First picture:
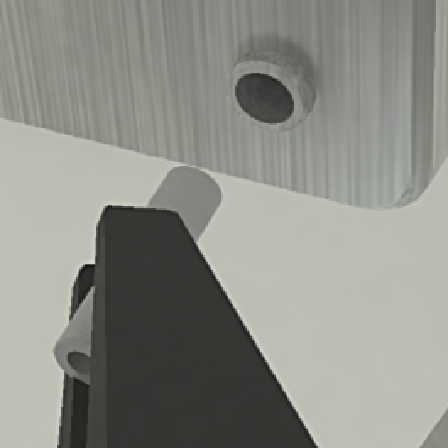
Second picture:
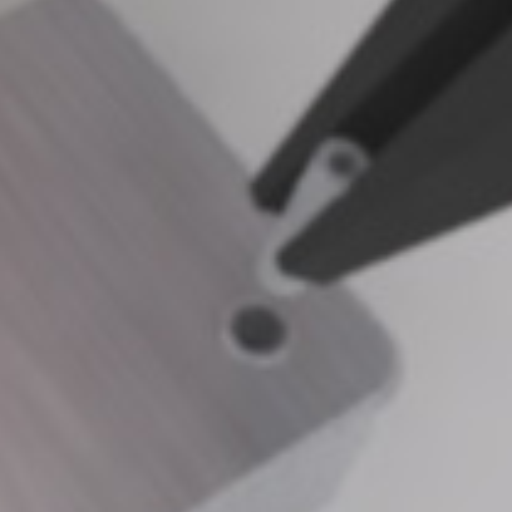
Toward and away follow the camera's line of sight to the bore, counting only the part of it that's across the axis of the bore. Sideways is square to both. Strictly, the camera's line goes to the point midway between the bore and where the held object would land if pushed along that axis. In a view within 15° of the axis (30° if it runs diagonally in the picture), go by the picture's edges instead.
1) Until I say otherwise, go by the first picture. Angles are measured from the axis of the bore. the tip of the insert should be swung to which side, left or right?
right
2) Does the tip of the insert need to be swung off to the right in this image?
Yes.
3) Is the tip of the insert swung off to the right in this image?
No.
